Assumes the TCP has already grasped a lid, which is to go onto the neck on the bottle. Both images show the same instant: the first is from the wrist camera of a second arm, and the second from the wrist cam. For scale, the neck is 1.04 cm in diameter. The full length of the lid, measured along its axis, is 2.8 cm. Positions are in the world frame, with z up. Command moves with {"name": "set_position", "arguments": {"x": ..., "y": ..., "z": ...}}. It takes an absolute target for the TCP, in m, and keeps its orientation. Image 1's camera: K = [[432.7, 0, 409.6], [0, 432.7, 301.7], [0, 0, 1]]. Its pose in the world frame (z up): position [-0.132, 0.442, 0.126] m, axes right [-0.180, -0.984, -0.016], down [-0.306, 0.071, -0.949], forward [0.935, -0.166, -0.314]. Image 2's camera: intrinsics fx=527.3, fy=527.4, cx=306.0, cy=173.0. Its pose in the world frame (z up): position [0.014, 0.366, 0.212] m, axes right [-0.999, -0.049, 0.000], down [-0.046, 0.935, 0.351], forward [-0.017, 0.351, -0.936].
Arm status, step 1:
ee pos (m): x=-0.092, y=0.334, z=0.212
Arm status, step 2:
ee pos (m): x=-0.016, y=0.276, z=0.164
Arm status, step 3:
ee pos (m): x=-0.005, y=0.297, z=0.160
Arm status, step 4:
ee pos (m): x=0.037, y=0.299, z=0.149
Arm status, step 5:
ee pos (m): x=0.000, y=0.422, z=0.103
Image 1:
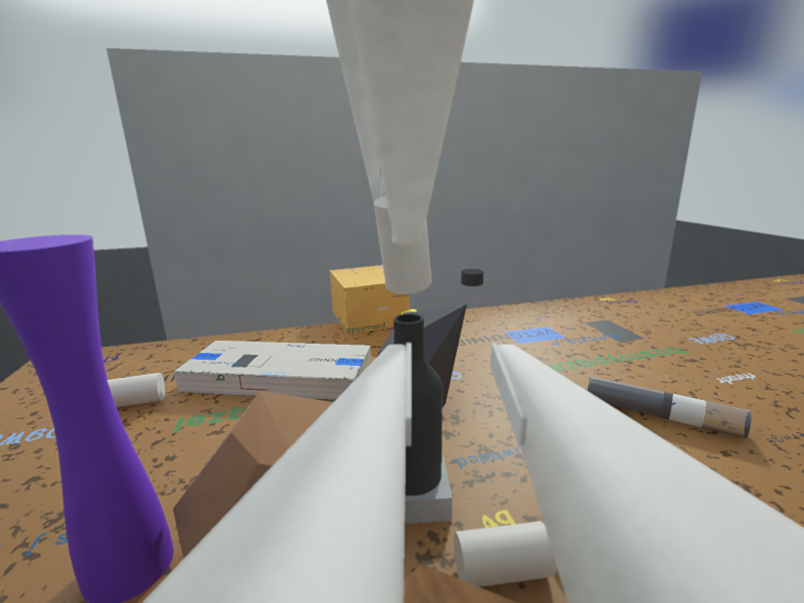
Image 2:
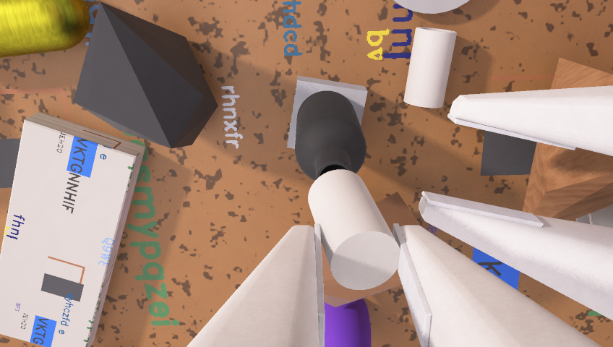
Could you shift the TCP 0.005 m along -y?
{"name": "set_position", "arguments": {"x": 0.000, "y": 0.417, "z": 0.103}}
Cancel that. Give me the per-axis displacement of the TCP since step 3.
x=0.005, y=0.125, z=-0.057
